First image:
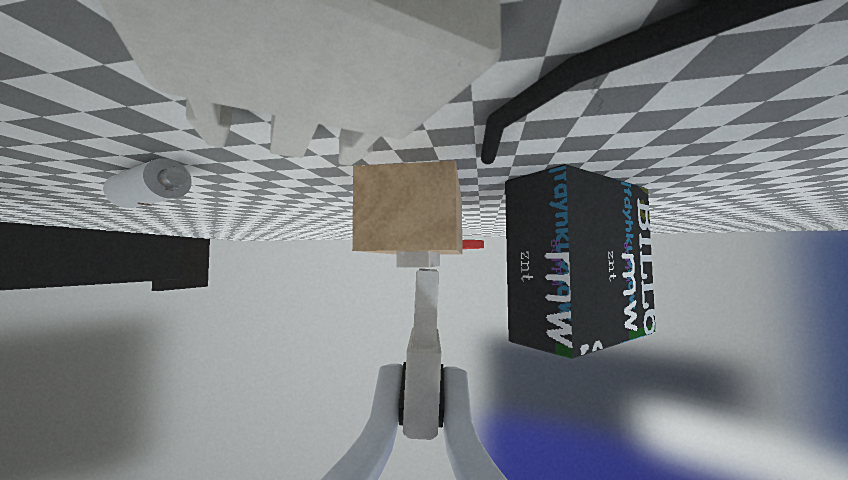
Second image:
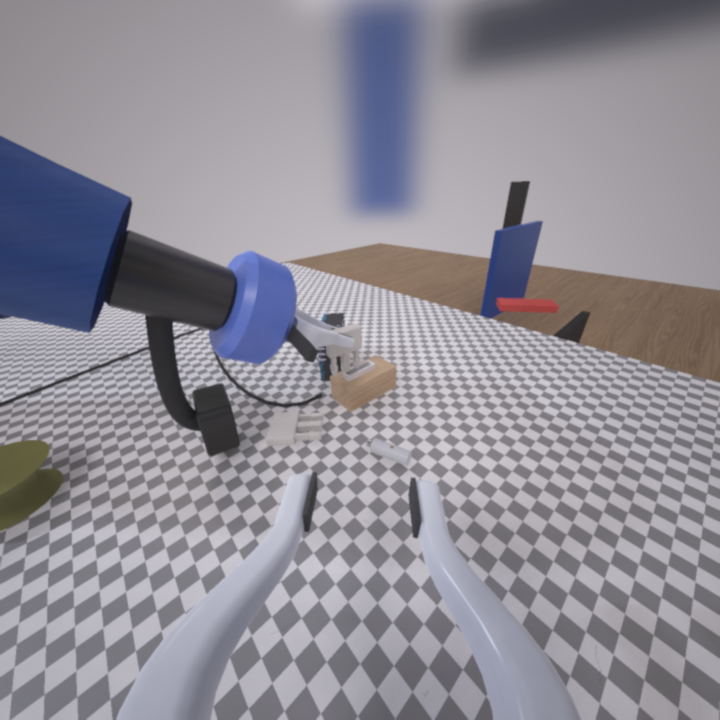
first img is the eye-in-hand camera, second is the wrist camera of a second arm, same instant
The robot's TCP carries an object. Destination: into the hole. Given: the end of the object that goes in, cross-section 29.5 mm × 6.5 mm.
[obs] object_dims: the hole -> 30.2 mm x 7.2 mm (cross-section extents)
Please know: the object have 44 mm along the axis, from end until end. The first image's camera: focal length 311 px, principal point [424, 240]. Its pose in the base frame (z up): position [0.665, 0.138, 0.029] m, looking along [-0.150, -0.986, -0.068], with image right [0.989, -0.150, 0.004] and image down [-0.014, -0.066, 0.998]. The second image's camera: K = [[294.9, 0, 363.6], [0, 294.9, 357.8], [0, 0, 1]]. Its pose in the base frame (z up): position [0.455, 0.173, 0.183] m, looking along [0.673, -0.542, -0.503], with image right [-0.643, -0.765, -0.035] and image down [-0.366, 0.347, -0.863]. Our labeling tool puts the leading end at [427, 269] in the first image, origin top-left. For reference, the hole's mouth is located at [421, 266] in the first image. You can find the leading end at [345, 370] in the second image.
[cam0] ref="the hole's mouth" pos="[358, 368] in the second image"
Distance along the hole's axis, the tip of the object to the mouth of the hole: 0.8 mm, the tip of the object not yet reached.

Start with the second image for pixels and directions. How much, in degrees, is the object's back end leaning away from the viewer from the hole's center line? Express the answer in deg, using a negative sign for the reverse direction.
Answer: -3
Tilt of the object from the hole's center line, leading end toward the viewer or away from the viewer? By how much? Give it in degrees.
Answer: away, 3°
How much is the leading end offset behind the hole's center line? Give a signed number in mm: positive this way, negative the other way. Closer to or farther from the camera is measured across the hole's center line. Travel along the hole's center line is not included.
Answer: -4.0
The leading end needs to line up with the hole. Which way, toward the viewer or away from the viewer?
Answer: away
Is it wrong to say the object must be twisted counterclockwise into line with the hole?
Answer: No
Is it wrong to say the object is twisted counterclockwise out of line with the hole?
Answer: Yes
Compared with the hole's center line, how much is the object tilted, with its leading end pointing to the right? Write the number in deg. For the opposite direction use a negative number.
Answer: -1
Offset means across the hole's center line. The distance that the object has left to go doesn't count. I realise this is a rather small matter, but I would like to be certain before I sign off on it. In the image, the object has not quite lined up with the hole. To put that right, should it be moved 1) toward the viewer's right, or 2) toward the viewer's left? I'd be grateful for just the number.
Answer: 1
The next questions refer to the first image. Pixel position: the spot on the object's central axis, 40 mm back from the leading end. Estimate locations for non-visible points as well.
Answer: [421, 396]
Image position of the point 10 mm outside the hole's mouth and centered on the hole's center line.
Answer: [421, 294]
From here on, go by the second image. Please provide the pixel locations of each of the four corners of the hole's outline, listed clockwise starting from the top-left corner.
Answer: [344, 372], [368, 361], [372, 363], [348, 375]
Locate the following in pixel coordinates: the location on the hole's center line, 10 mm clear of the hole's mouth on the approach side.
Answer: [358, 359]
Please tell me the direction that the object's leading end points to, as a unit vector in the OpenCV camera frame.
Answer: [0.01, 0.84, 0.54]
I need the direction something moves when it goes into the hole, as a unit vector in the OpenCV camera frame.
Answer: [0.04, 0.86, 0.50]
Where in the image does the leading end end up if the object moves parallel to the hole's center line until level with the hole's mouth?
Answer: [345, 371]
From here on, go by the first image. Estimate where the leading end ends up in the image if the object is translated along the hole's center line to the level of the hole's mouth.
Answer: [427, 267]
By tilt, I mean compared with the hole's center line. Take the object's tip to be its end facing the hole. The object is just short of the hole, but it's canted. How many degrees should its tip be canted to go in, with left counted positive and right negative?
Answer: +3°
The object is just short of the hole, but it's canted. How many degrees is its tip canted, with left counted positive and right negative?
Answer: -3°
